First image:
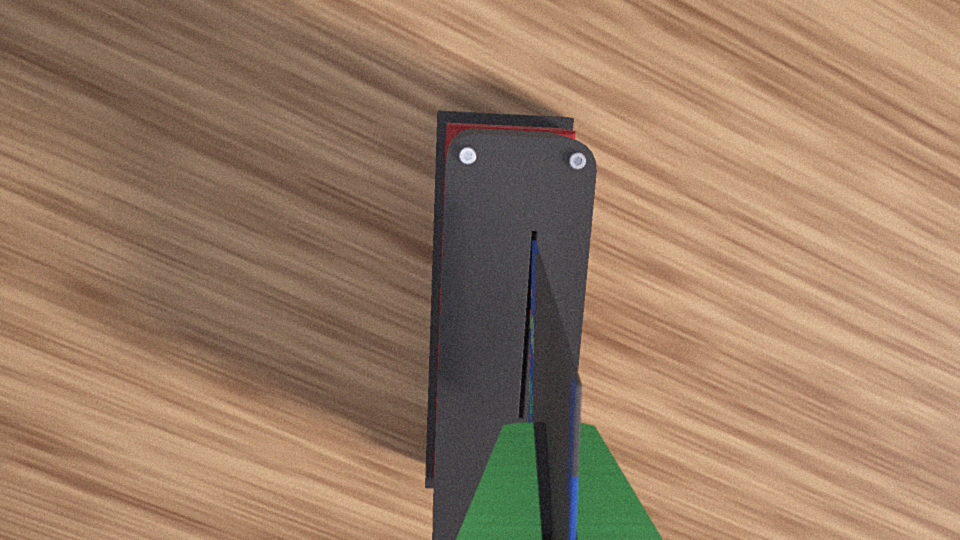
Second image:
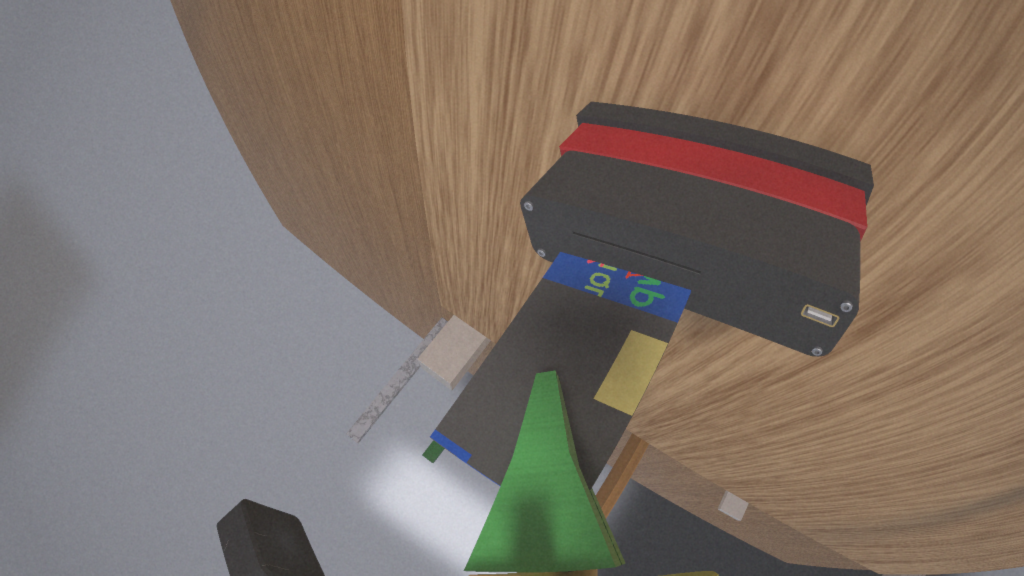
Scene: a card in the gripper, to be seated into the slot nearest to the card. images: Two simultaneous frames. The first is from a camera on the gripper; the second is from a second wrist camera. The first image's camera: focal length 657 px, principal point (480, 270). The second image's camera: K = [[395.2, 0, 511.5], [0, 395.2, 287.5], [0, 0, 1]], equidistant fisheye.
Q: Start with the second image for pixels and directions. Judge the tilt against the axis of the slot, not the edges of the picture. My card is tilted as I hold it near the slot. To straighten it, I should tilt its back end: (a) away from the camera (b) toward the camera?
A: b
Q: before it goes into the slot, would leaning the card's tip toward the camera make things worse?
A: yes
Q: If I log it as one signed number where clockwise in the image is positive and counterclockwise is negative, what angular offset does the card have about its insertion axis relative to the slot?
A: -3°
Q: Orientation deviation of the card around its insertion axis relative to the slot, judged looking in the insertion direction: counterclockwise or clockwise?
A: counterclockwise
